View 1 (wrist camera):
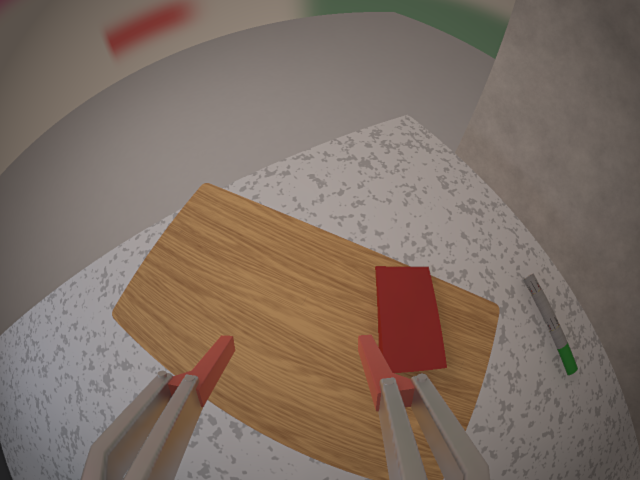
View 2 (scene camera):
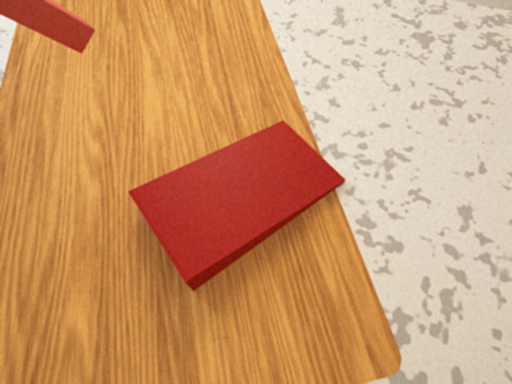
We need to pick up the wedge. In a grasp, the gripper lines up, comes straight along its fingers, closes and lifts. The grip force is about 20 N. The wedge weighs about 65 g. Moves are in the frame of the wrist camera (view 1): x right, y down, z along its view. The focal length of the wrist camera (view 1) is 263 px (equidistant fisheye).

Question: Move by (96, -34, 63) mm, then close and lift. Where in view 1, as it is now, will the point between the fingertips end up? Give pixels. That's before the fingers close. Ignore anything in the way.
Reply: (416, 273)

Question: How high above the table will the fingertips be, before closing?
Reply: 45 mm

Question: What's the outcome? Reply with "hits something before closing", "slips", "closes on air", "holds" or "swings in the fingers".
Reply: closes on air
